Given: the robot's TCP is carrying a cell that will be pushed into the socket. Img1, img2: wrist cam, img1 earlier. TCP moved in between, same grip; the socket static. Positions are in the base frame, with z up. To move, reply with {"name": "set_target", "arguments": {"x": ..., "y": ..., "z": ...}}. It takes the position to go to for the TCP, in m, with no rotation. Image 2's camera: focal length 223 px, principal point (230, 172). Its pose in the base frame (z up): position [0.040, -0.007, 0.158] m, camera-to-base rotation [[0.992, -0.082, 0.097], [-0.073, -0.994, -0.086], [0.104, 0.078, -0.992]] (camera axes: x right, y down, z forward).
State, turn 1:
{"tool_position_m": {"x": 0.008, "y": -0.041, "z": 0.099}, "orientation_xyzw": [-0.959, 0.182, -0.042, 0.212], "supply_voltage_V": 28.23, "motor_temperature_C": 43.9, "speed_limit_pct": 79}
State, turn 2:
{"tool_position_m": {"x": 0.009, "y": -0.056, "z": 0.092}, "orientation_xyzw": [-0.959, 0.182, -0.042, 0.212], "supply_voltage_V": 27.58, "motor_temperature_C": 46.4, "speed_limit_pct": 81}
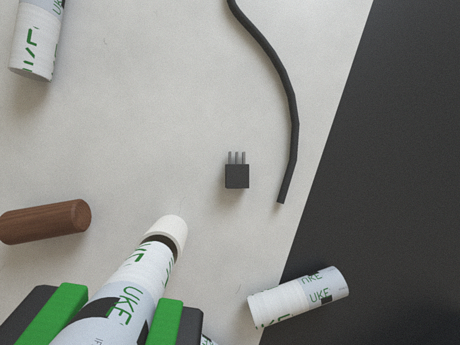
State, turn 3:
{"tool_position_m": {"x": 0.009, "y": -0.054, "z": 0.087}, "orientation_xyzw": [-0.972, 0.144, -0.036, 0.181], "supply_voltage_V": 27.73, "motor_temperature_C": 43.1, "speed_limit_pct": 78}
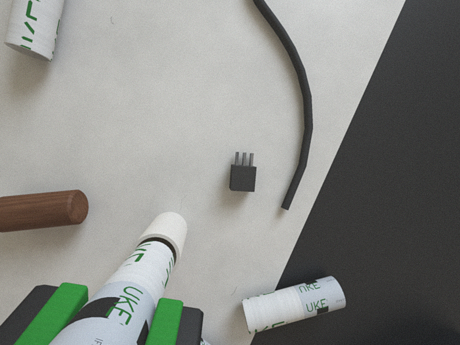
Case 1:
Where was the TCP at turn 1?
{"x": 0.008, "y": -0.041, "z": 0.099}
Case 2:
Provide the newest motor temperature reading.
43.1 C
